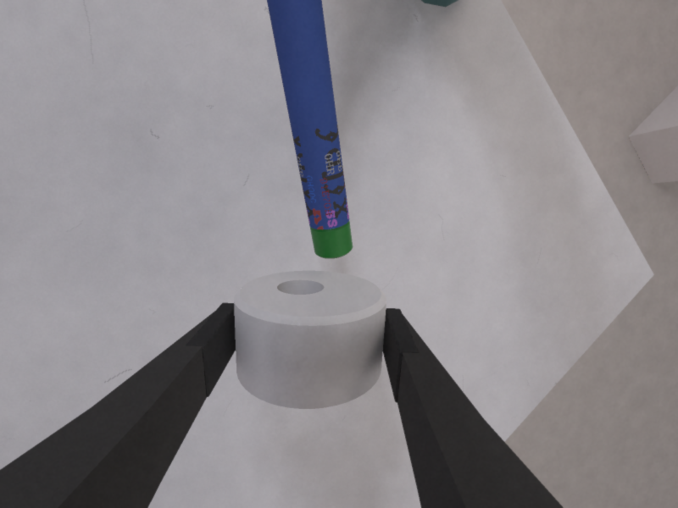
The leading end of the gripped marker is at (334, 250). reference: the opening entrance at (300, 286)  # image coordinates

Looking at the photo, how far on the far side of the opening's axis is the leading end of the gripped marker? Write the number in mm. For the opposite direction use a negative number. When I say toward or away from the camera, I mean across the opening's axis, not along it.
15
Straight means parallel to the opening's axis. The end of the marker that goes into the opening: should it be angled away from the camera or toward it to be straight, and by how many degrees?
Toward the camera, 14°
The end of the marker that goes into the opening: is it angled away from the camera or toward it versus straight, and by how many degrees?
Away from the camera, 14°
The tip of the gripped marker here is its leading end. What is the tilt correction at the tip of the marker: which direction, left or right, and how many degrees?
Left, 11°
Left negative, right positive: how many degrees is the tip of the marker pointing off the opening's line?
11°
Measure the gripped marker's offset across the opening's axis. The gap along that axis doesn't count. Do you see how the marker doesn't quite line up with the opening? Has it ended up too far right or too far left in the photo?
It's ended up too far right.
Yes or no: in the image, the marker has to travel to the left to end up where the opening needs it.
Yes
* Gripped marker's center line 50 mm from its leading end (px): (312, 115)
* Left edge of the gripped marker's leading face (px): (317, 253)
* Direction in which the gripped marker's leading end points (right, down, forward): [0.13, 0.89, 0.44]
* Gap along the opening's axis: 10 mm
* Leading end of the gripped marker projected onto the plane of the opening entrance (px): (333, 275)
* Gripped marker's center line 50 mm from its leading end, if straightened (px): (338, 117)
